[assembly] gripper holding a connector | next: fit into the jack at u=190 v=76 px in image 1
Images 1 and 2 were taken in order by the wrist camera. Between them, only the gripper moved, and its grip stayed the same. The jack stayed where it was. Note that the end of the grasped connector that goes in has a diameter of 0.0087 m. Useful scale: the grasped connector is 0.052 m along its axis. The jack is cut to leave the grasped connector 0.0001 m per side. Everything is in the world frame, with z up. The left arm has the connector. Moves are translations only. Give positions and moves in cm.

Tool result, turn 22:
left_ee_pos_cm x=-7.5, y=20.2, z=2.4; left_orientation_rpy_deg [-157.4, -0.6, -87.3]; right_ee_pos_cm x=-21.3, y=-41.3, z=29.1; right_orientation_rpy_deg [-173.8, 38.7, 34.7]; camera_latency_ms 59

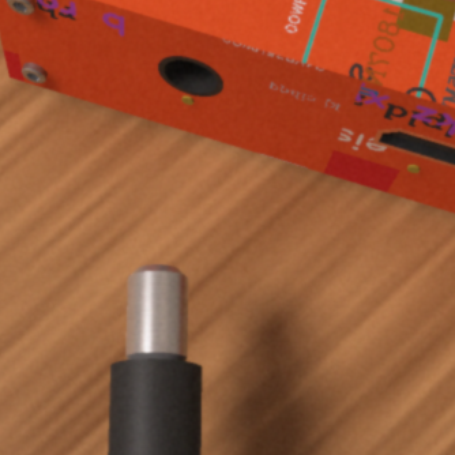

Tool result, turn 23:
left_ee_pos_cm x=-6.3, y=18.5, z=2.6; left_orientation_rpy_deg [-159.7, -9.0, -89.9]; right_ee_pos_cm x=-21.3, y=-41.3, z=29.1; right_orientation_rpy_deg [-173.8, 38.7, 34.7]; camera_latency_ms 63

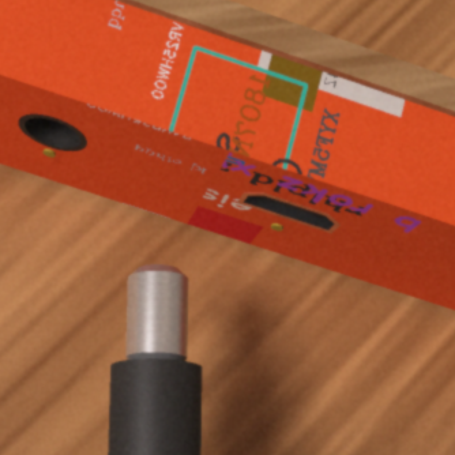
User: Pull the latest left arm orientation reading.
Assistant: [-159.7, -9.0, -89.9]
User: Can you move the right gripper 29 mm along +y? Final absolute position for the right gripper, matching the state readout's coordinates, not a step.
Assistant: x=-21.3, y=-38.4, z=29.1
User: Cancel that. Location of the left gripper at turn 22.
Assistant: x=-7.5, y=20.2, z=2.4
